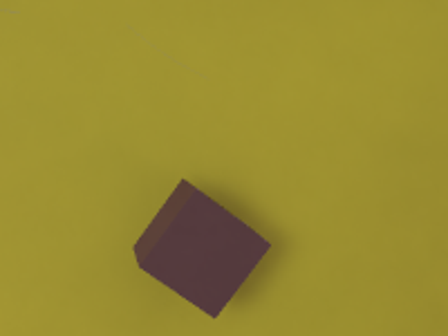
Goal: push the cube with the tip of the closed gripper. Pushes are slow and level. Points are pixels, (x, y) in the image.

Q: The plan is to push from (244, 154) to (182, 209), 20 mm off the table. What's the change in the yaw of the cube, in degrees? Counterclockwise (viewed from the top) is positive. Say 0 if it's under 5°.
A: 30
